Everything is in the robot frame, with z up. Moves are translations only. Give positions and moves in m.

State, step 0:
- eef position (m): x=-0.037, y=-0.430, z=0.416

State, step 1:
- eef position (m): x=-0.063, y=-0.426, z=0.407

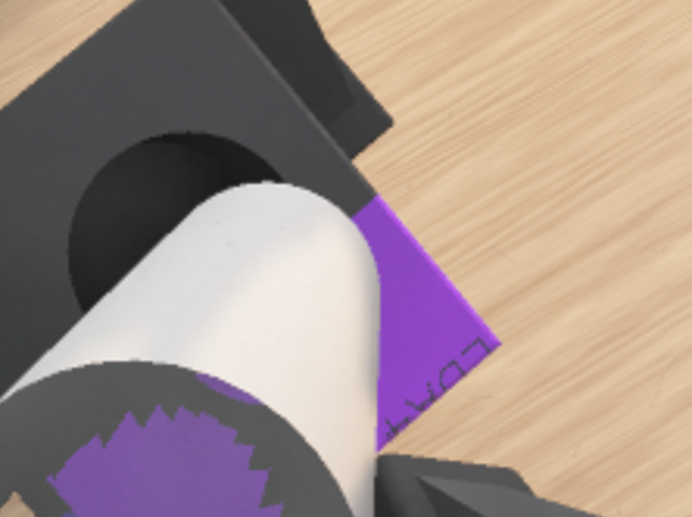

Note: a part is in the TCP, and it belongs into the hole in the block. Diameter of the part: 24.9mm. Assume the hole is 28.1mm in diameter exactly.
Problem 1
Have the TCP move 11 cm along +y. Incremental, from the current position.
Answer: x=0.000, y=0.110, z=0.000
